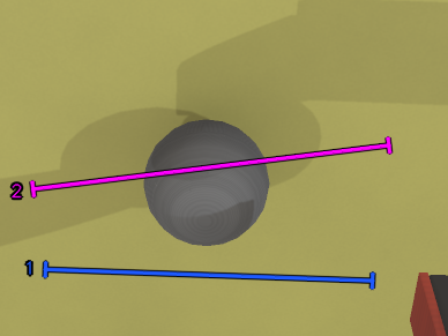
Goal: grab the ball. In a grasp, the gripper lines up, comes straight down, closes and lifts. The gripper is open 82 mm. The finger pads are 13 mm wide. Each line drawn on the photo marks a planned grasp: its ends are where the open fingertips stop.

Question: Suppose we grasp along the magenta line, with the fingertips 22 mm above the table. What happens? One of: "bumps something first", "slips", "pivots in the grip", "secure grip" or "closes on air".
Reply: slips
